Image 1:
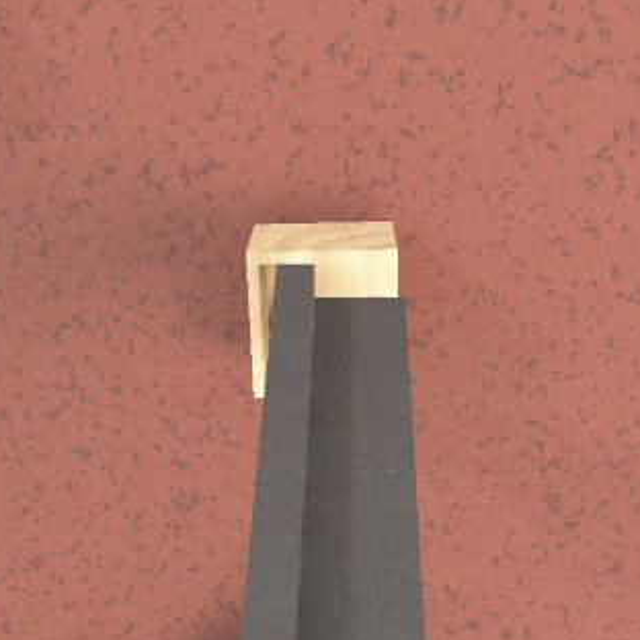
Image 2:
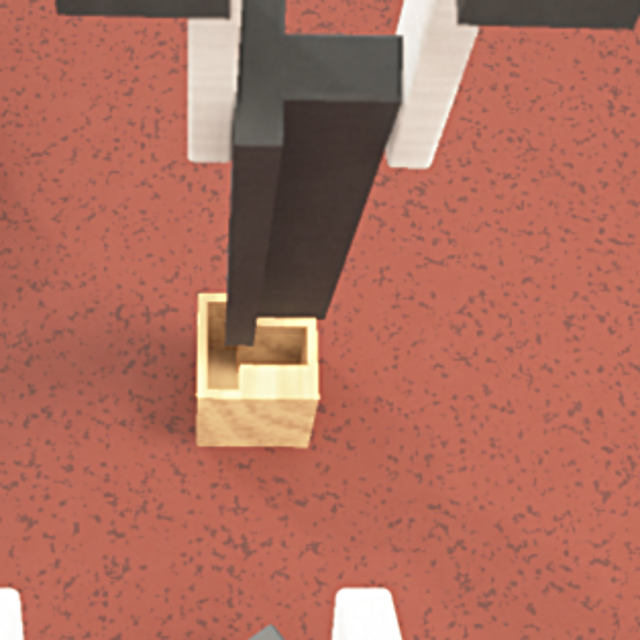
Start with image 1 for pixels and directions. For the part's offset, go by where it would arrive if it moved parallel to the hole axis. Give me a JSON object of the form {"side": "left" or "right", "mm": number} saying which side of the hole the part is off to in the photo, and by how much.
{"side": "right", "mm": 3}

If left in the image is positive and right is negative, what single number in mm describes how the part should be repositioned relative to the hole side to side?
+3 mm

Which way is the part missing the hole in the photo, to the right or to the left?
It's missing it to the right.

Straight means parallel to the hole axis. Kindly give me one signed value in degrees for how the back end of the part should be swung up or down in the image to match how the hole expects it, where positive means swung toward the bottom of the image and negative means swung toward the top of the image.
-16°

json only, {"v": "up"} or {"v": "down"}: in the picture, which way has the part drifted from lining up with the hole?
{"v": "up"}

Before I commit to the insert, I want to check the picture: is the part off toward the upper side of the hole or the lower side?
It's off toward the upper side in the picture.
